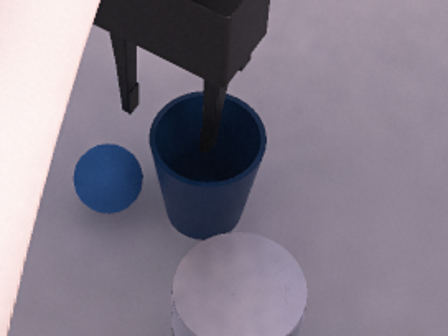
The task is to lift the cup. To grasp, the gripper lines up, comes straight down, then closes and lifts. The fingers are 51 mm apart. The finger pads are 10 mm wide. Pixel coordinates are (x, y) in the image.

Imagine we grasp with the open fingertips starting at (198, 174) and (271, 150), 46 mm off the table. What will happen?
It's held firmly, and lifts cleanly.
